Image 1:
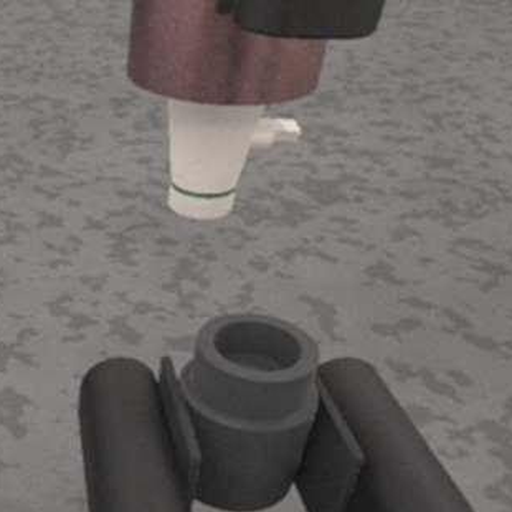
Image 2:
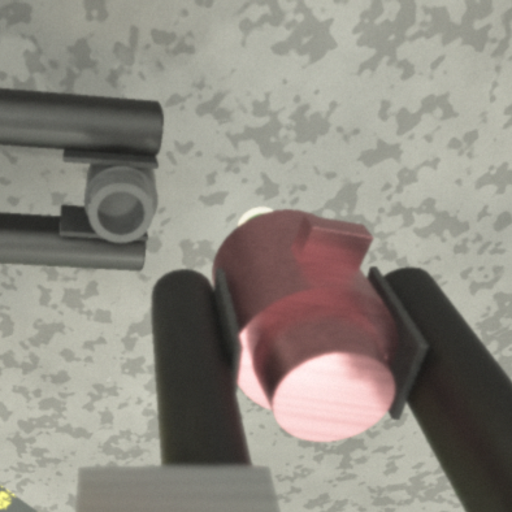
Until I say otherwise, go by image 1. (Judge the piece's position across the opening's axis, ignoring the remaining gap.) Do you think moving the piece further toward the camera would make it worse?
No

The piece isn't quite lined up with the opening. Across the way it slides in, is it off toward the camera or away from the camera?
away

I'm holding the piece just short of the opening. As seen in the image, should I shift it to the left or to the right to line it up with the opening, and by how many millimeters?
To the right, 12 mm

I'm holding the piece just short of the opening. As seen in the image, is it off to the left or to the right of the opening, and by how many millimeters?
To the left, 12 mm
